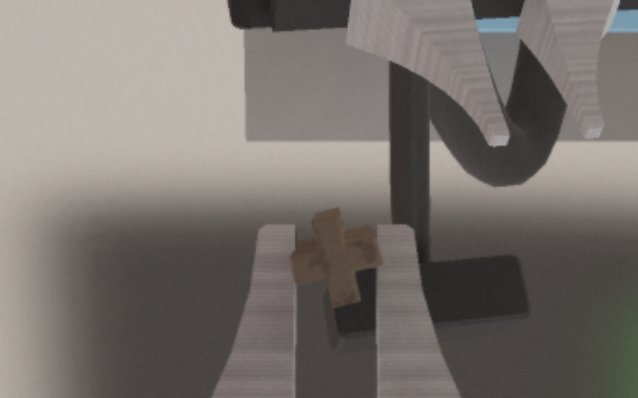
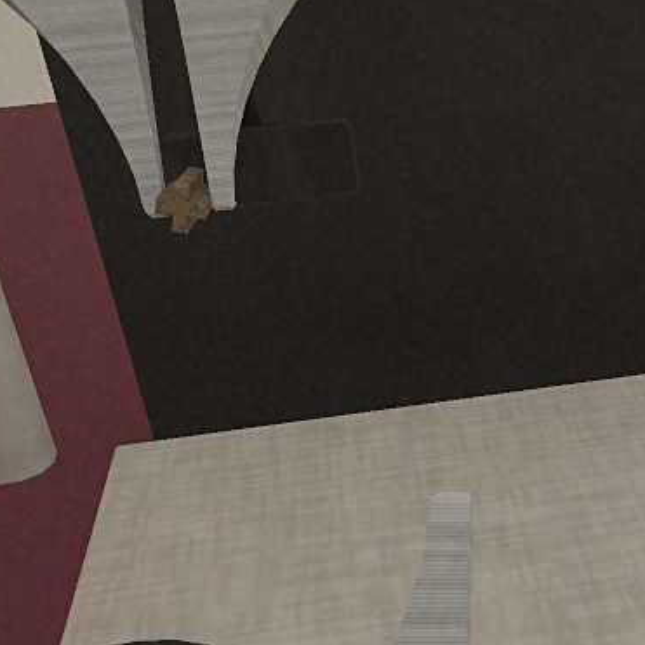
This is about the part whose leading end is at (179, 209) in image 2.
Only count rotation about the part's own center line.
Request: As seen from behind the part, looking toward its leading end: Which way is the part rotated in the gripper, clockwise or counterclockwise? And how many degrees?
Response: 13.9 degrees counterclockwise
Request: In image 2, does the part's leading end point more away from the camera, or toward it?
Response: Toward
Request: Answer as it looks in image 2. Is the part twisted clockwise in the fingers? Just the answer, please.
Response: Yes
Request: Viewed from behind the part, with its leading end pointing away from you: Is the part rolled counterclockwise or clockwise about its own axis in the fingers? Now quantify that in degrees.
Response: 13.9 degrees counterclockwise
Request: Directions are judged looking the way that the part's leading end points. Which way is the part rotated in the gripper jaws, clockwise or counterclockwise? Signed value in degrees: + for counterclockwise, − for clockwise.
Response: +13.9
